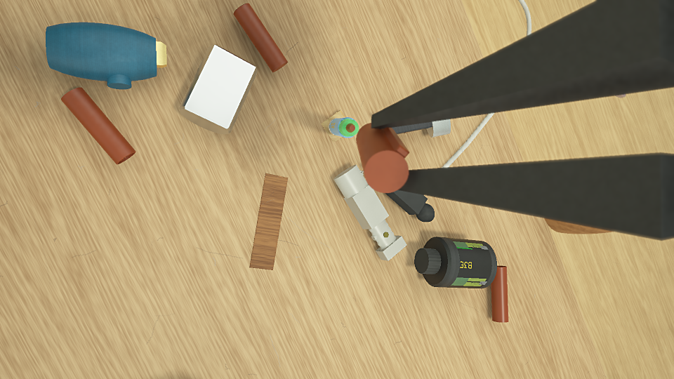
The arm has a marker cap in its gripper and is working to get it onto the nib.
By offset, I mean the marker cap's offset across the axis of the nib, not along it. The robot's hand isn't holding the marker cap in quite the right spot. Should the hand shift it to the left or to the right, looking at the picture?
It should shift it to the right.
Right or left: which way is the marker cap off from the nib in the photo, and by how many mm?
Left, 0.9 mm
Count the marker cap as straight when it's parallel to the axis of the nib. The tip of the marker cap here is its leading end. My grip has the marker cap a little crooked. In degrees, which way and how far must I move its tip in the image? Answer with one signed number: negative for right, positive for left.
5°
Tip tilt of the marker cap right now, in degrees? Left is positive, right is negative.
-5°
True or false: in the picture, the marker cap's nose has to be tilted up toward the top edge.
False
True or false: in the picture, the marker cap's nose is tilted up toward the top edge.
True
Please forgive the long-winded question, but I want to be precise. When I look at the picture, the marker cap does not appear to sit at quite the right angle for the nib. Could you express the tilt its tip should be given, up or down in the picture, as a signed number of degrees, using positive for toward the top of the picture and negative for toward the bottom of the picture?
-10°
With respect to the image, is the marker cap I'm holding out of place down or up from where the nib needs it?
down
